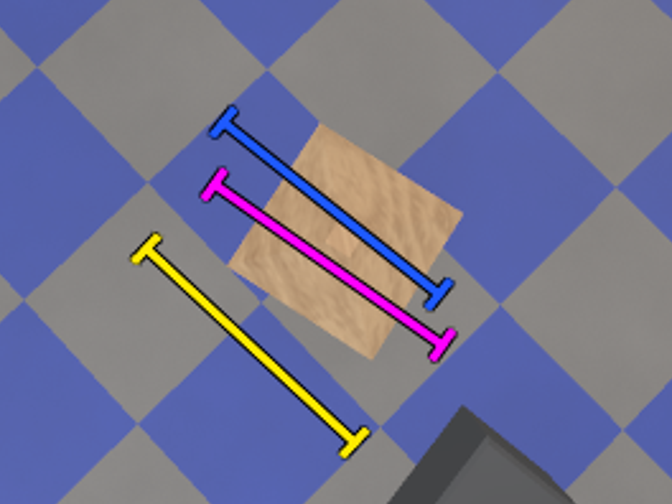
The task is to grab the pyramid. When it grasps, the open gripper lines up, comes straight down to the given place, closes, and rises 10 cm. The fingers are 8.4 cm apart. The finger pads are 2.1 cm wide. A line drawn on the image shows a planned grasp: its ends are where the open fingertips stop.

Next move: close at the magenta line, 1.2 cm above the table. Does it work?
No.
